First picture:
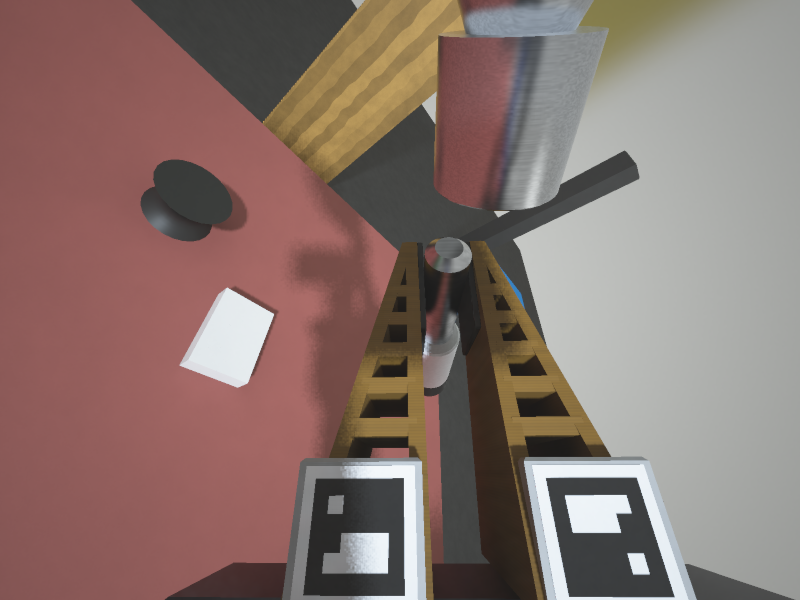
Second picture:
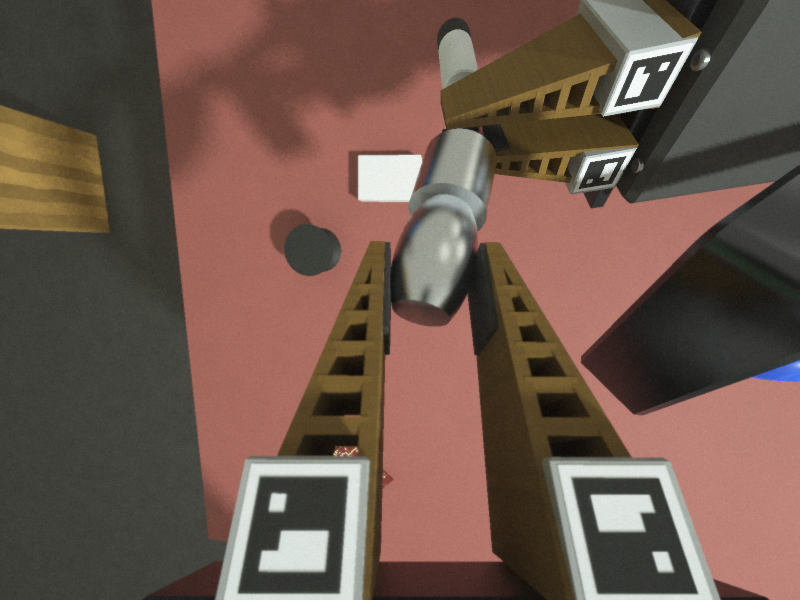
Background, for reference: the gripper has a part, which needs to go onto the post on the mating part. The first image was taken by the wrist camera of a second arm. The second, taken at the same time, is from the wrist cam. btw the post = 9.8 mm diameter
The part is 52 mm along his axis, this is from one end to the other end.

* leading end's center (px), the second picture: (459, 161)
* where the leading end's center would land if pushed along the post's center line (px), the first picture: (481, 228)
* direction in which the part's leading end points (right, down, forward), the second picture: [0.26, -0.87, 0.41]
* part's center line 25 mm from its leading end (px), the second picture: (443, 225)

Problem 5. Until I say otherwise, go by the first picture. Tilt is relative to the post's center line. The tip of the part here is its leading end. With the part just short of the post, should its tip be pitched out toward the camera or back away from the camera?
Back away from the camera
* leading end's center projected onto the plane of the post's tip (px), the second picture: (456, 138)
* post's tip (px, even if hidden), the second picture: (472, 155)

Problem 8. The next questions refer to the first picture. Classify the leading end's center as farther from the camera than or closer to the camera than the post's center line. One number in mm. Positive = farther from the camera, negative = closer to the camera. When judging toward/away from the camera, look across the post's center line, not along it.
7

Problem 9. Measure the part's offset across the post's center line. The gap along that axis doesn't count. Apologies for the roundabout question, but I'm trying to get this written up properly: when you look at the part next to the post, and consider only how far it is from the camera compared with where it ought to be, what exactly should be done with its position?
Move it closer to the camera

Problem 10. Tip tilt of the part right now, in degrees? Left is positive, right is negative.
-5°

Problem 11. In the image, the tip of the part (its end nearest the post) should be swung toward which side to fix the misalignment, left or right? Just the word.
left
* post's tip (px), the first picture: (449, 247)
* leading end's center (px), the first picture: (493, 183)
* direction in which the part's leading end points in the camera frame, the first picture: [0.04, 0.73, 0.68]
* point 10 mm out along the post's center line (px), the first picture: (455, 209)
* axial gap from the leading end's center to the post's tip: 11 mm
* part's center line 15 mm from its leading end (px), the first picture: (510, 83)
